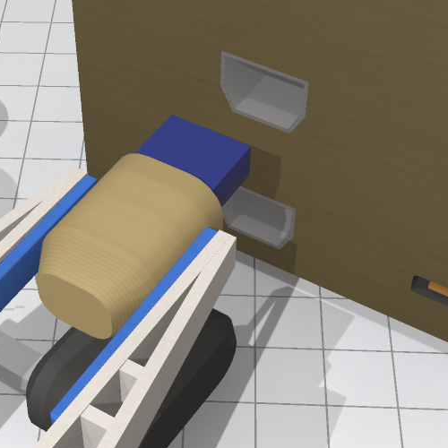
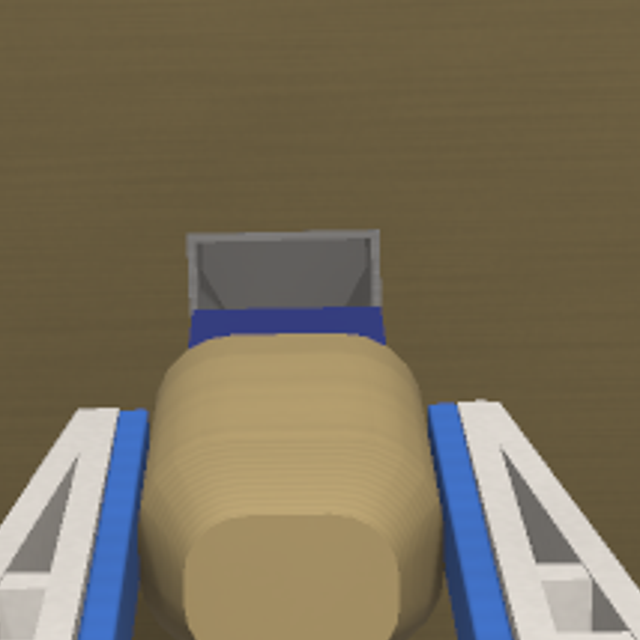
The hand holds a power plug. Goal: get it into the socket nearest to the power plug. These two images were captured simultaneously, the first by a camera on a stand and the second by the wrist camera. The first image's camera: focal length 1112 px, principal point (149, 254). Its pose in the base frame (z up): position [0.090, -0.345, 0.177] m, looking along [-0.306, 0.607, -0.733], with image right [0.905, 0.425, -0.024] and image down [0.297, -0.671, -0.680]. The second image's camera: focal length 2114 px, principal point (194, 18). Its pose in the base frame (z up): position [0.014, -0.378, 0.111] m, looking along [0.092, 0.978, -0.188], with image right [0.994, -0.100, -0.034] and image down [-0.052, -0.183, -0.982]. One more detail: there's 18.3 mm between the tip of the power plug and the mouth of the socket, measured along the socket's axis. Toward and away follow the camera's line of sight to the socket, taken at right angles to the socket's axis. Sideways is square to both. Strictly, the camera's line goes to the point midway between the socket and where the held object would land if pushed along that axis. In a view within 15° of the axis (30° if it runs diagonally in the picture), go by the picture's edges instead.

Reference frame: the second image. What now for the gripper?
It's lined up and straight, so slide it straight in.
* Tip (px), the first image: (211, 153)
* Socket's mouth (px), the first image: (262, 94)
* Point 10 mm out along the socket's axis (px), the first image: (234, 125)
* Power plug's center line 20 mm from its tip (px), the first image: (147, 224)
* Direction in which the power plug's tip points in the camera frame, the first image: [0.55, -0.63, 0.56]
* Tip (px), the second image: (288, 369)
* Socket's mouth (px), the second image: (284, 299)
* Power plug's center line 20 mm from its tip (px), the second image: (289, 466)
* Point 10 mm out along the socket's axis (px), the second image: (285, 336)
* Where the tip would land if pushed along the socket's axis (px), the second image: (286, 298)
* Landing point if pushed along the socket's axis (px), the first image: (263, 94)
